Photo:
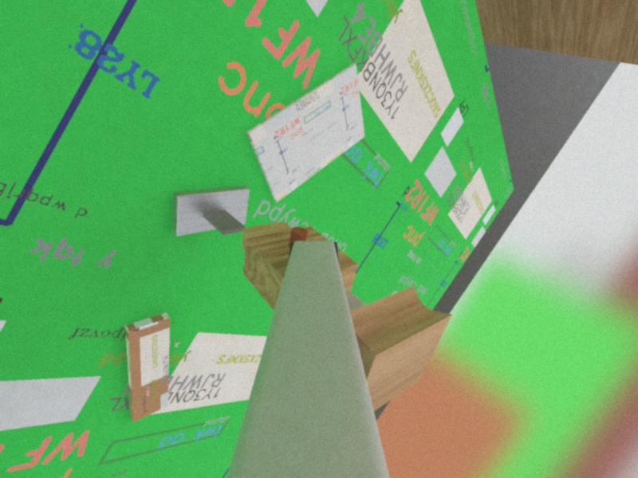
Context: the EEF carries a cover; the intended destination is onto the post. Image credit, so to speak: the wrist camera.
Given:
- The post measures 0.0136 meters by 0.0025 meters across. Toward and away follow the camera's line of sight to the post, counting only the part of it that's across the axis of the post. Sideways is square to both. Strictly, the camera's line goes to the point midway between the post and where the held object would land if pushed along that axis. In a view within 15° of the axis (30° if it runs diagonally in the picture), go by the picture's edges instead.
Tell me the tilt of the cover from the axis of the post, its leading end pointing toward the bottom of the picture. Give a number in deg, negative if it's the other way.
-4
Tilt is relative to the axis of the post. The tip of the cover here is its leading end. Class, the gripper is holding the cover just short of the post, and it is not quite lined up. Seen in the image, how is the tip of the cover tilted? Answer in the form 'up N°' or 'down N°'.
up 4°
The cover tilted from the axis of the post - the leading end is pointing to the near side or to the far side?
Far side
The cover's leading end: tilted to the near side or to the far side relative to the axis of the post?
Far side
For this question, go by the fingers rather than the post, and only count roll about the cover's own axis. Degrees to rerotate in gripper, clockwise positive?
-12°
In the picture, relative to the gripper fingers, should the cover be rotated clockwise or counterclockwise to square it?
It should be rotated counterclockwise.
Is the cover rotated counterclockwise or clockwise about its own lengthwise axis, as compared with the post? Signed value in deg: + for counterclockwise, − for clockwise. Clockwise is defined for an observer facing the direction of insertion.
+2
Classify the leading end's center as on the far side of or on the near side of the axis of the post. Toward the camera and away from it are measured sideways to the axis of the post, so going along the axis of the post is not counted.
Near side
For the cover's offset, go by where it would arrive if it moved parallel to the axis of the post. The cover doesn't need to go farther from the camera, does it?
Yes, it does.
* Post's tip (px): [234, 230]
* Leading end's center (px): [263, 234]
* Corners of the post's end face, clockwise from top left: [223, 231], [245, 226], [245, 230], [222, 235]
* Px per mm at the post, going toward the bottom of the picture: 1.9
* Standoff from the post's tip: 25 mm
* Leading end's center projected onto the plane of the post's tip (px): [236, 212]
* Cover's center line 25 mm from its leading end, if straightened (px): [295, 260]
